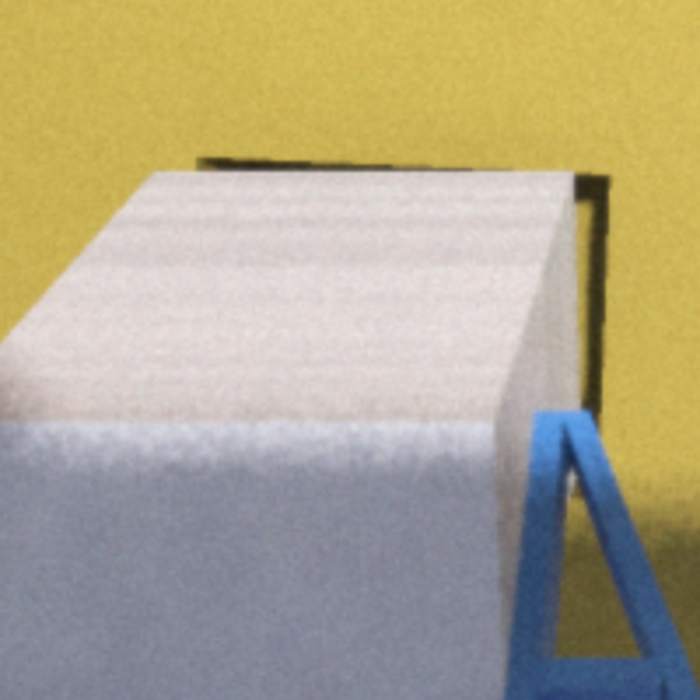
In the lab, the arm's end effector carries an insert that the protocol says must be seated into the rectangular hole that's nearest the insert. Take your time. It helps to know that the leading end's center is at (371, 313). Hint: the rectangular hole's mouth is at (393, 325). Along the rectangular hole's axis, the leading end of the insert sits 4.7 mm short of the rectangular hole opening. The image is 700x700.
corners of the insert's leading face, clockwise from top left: (153, 172), (574, 172), (581, 449), (174, 449)
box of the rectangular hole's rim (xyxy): [181, 156, 610, 500]
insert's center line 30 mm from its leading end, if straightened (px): (163, 381)
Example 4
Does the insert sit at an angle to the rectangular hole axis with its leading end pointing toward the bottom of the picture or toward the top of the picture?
up
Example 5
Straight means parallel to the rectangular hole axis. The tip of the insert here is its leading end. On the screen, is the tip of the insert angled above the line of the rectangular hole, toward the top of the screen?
Yes
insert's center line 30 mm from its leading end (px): (251, 550)
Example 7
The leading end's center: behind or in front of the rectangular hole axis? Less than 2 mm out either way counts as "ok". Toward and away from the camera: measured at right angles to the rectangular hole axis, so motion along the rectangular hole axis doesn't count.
ok
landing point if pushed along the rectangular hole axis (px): (395, 304)
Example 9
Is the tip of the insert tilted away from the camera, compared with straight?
Yes
